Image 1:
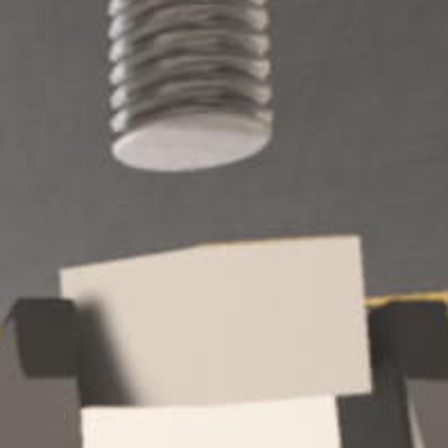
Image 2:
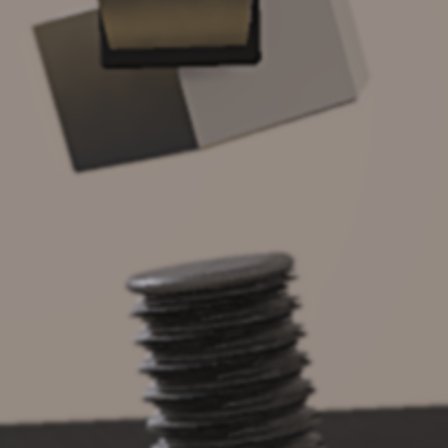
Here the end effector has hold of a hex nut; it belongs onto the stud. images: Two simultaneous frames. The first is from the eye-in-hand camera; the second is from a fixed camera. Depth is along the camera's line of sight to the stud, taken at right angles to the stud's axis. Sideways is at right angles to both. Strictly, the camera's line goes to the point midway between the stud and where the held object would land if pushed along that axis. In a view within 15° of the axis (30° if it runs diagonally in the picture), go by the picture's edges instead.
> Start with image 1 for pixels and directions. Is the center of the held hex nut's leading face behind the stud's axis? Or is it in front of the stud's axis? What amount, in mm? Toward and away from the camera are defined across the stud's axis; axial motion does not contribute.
in front, 4.1 mm

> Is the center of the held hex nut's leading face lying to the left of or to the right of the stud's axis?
right

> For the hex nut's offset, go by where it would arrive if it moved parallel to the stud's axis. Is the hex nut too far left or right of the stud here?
right

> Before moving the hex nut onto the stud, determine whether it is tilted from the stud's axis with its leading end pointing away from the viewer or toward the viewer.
toward

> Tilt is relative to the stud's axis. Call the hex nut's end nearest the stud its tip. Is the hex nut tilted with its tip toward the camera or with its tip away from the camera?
It's tilted 7.8° with its tip toward the camera.

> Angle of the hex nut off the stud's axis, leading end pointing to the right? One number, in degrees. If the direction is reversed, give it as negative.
-2.3

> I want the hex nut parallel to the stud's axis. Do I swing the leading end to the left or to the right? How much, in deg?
right, 2.3 deg
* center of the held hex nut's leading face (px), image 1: [205, 257]
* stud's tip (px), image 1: [190, 148]
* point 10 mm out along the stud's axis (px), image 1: [193, 224]
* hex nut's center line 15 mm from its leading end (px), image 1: [215, 379]
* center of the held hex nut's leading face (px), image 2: [225, 126]
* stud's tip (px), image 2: [208, 265]
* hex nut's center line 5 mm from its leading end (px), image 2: [213, 83]
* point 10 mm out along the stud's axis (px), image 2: [194, 177]
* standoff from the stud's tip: 15.2 mm
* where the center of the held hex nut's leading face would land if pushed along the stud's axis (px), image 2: [246, 260]
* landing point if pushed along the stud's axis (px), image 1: [201, 136]

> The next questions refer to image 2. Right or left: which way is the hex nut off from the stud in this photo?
It's off to the right.

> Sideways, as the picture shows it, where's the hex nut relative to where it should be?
Too far right

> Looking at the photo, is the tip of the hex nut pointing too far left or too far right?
It's pointing too far right.
